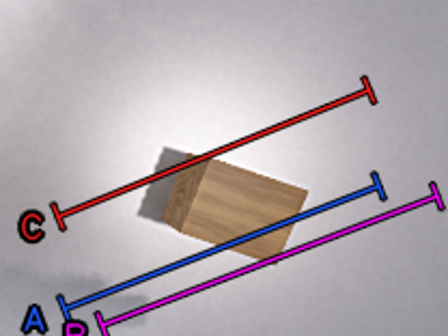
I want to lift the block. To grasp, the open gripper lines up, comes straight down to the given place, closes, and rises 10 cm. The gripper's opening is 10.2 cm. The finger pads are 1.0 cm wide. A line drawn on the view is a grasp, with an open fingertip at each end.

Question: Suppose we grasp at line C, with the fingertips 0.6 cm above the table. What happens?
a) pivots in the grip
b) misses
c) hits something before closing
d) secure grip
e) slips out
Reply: e
